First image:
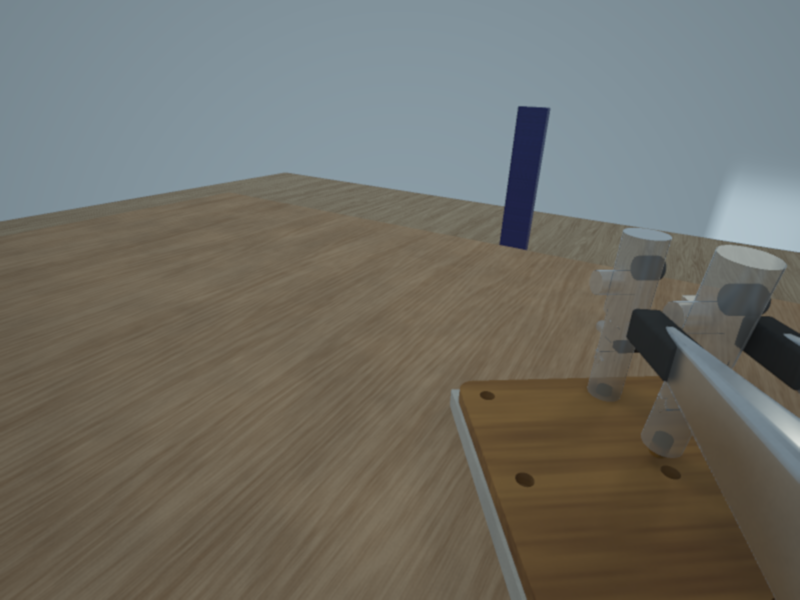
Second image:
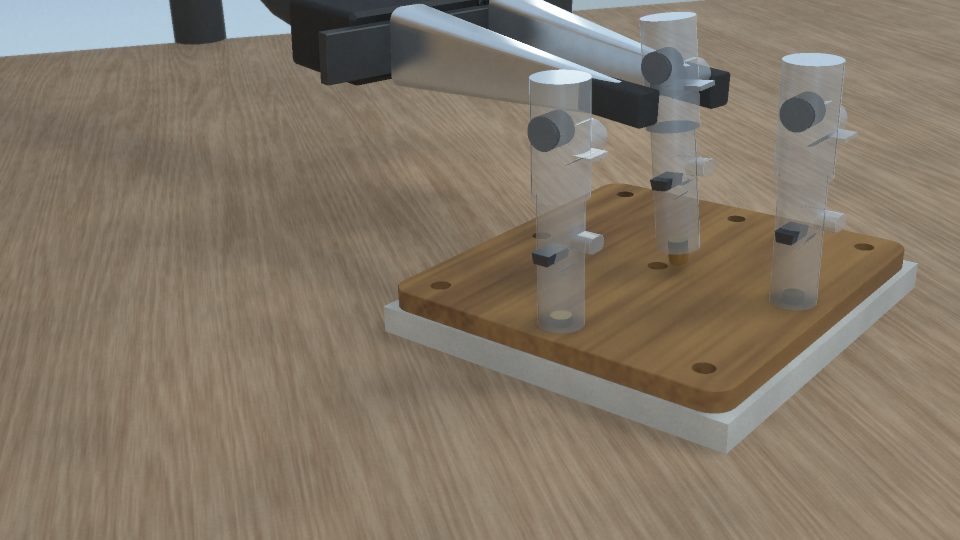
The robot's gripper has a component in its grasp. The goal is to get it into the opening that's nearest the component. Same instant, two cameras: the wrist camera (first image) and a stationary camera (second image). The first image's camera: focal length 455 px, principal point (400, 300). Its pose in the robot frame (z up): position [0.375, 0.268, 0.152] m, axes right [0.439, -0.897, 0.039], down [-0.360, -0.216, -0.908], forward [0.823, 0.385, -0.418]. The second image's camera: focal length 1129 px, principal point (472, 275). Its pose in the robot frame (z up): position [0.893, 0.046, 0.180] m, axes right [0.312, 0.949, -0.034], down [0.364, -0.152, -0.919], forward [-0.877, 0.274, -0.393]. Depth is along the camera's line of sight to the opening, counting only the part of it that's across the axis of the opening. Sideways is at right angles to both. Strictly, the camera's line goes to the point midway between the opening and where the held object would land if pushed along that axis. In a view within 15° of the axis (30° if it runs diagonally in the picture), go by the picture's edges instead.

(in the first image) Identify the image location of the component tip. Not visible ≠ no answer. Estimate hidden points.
(657, 452)
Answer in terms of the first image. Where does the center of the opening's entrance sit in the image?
(670, 472)
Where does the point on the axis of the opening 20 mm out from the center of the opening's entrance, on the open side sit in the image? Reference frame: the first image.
(685, 433)
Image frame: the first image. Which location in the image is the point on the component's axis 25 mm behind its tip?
(678, 407)
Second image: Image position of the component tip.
(678, 262)
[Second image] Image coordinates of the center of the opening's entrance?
(657, 265)
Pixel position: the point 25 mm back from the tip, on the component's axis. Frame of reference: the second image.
(675, 196)
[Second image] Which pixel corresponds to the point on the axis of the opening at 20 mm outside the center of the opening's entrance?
(659, 214)
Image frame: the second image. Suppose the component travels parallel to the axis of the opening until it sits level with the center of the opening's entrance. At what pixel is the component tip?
(678, 269)
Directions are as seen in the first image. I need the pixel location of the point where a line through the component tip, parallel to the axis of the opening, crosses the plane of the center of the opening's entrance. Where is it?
(655, 457)
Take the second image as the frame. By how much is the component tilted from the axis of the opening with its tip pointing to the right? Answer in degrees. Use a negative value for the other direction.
5
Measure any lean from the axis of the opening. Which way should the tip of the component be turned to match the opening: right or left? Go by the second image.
Left
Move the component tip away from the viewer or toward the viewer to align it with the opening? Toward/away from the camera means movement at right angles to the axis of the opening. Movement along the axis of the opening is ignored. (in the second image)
away
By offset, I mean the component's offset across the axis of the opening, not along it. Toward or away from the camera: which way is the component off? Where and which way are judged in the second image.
Toward the camera
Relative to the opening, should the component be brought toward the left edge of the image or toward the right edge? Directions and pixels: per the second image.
It should be brought toward the left edge.
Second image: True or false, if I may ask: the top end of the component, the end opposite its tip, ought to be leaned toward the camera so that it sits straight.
True
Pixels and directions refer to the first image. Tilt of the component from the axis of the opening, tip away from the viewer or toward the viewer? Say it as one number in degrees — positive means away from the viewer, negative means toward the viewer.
3
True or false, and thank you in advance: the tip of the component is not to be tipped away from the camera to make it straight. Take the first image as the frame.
True
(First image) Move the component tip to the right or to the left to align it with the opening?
right
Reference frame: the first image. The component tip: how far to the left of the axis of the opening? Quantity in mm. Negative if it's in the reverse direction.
6.6
